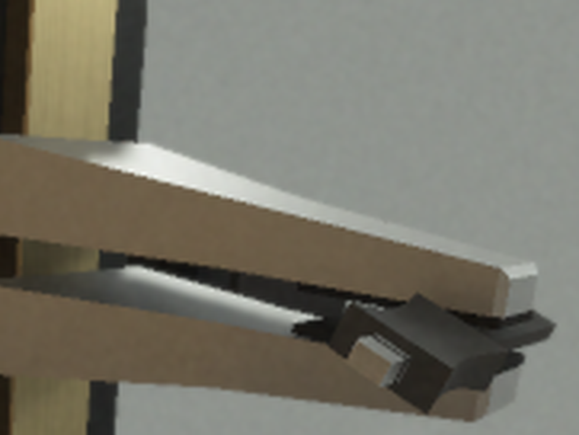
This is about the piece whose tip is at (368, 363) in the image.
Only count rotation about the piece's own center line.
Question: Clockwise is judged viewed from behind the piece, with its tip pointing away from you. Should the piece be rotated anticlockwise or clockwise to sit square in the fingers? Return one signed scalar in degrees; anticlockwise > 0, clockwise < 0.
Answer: -20.8
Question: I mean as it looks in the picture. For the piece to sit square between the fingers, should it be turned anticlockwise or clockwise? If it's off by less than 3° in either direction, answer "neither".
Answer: Anticlockwise
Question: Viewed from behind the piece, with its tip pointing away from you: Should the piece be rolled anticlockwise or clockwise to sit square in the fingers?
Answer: Clockwise
